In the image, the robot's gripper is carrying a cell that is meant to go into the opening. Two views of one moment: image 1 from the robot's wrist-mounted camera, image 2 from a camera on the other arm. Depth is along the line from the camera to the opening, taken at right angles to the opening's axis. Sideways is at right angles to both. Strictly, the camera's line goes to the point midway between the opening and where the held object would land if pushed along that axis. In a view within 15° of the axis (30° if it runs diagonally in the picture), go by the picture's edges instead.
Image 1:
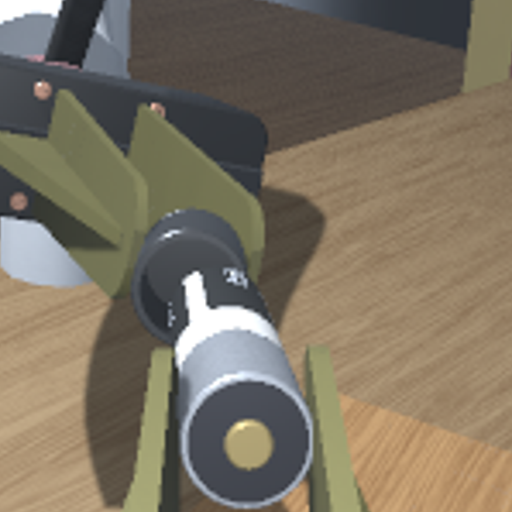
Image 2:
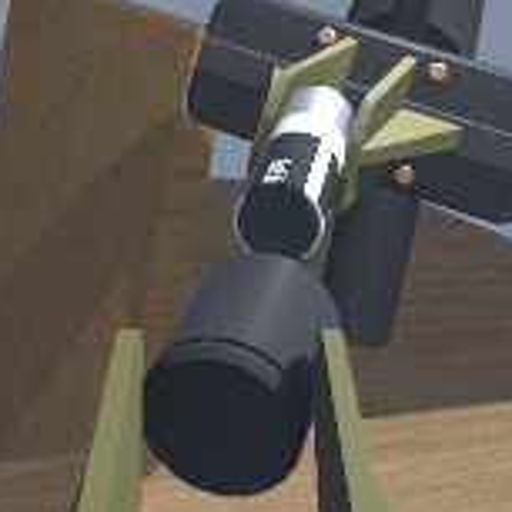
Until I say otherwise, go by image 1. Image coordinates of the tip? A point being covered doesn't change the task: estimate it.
(217, 314)
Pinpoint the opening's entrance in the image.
(190, 289)
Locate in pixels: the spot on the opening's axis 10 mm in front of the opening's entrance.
(189, 302)
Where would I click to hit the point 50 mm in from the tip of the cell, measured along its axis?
(248, 442)
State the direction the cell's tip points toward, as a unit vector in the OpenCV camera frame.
[-0.06, 0.00, 1.00]
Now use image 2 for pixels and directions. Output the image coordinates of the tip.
(277, 224)
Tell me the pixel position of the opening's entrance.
(266, 317)
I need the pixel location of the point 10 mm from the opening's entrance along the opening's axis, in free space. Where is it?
(282, 282)
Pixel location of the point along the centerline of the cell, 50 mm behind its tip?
(318, 119)
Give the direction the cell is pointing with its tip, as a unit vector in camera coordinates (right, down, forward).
[-0.20, 0.25, -0.95]
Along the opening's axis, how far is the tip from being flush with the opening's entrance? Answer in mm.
23.9 mm
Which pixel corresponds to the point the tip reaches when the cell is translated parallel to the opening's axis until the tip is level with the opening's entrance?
(239, 299)
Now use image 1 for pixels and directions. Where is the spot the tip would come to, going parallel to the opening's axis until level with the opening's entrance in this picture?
(215, 280)
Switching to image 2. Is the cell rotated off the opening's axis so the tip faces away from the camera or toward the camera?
toward
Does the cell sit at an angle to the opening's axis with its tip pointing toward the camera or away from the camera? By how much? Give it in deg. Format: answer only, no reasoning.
toward, 2 degrees
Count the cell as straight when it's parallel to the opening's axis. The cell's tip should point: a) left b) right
a
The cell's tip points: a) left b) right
b
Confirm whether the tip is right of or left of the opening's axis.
left
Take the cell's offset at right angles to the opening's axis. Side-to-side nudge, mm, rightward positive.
4.5 mm
